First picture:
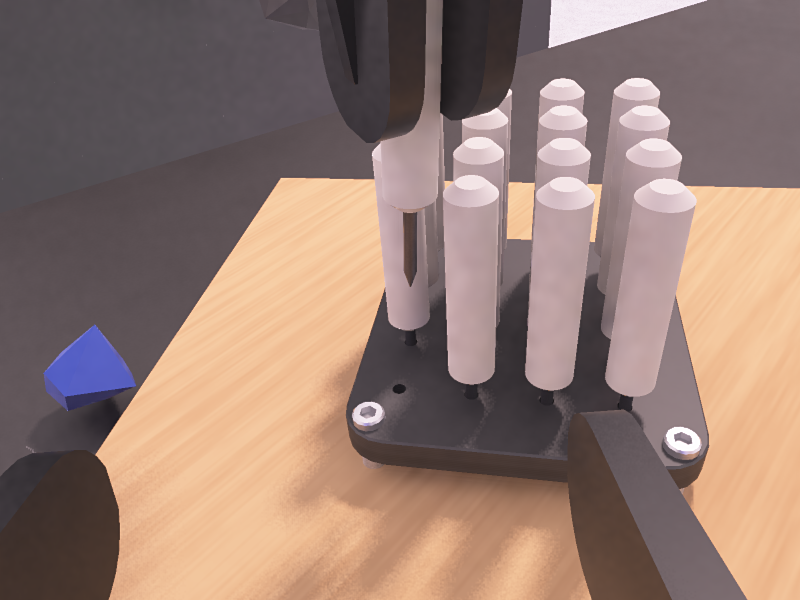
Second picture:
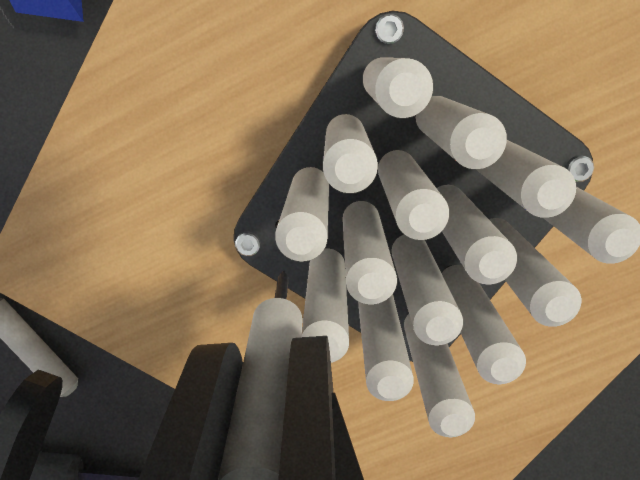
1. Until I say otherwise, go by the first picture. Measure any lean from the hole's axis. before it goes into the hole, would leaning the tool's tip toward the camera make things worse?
no
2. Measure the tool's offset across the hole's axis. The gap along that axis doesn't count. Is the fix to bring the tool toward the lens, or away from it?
Away from the lens, 0.8 mm.
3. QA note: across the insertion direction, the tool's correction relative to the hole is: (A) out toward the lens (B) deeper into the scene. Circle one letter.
B
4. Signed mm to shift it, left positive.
3.8 mm
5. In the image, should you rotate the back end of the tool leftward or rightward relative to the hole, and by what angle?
Leftward, 3°
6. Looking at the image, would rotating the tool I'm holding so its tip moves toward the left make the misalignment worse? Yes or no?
Yes
